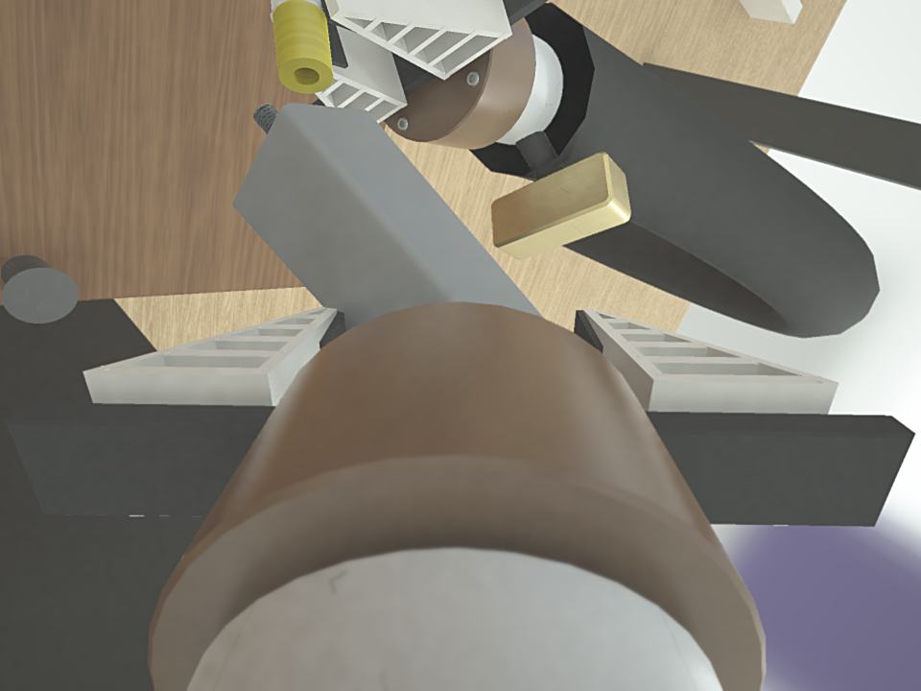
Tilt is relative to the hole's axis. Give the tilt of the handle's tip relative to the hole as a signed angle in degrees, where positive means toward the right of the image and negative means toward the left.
-32°
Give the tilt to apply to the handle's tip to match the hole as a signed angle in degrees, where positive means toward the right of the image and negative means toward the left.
+32°
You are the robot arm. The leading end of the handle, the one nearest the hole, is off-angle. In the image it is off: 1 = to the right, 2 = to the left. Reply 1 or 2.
2
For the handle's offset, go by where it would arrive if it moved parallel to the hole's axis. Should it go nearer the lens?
No
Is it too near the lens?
Yes
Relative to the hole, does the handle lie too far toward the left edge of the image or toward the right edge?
It lies too far toward the left edge.
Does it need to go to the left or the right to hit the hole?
right
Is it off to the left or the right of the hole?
left
